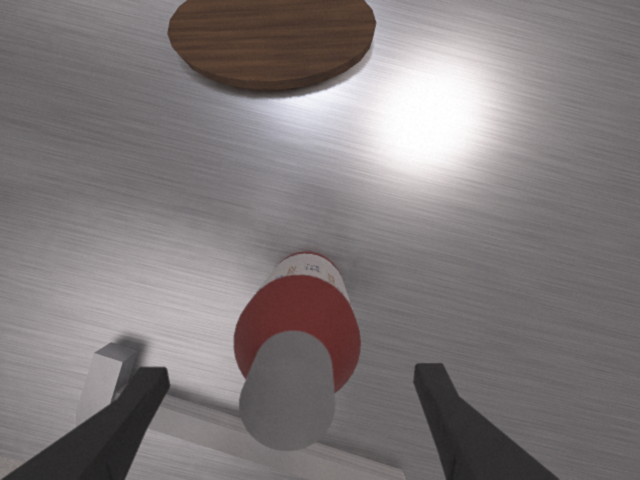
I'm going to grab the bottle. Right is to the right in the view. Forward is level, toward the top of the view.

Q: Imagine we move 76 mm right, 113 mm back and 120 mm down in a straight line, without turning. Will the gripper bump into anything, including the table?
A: No.
